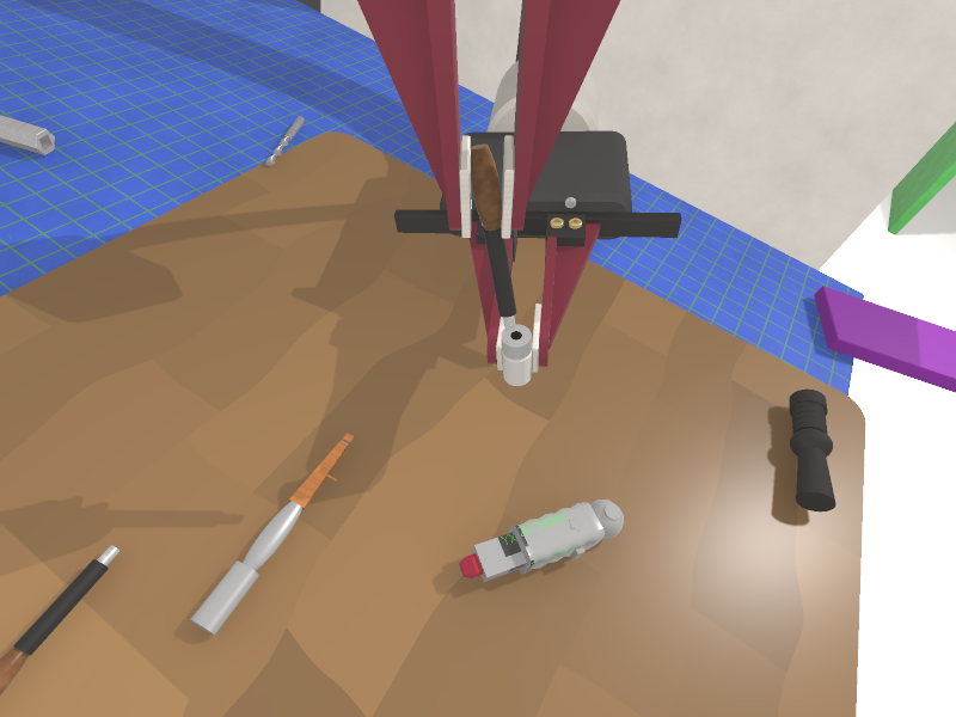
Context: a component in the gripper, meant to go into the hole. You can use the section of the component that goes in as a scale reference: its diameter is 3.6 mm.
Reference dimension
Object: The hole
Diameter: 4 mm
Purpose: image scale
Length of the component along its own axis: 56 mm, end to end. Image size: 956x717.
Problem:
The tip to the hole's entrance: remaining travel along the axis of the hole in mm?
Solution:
10.5 mm
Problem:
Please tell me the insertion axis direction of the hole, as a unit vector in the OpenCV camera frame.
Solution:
[0.07, 0.63, 0.78]
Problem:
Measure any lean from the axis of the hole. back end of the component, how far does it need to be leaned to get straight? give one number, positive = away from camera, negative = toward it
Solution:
-17°
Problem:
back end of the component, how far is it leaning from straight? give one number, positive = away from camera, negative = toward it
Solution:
+17°
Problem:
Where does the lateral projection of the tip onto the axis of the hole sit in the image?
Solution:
(515, 314)
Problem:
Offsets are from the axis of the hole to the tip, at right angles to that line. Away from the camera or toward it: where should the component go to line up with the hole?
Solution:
Away from it
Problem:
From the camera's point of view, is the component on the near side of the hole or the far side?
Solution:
The near side.
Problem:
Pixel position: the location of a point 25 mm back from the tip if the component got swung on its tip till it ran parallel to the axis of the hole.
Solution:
(508, 269)
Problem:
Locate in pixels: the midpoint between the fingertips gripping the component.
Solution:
(486, 221)
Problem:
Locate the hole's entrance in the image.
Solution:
(516, 335)
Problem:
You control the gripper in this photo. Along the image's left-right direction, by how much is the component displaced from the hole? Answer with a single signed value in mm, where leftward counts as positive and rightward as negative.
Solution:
+1.8 mm
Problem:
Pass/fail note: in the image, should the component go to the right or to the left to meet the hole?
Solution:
To the right
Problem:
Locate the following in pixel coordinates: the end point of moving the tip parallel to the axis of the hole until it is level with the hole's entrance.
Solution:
(511, 349)
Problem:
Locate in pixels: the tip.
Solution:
(510, 328)
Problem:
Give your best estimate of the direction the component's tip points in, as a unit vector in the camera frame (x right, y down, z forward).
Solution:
[0.18, 0.82, 0.54]
